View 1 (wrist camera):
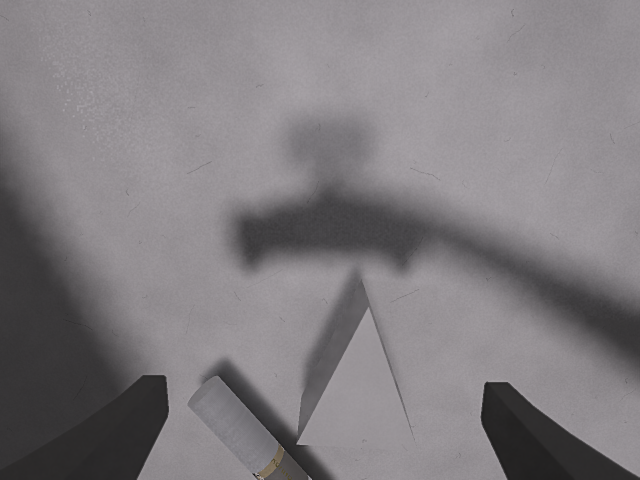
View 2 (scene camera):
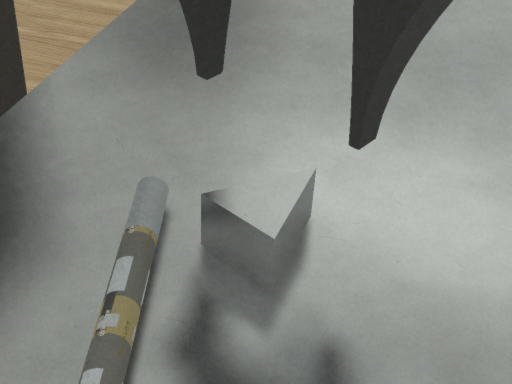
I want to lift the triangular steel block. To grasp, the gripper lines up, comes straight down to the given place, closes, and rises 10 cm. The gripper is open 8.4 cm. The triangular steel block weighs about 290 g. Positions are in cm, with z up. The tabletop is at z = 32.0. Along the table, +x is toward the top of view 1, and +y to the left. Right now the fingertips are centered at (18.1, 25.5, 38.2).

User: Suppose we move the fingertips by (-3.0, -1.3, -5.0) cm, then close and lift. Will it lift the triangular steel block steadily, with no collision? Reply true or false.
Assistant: true
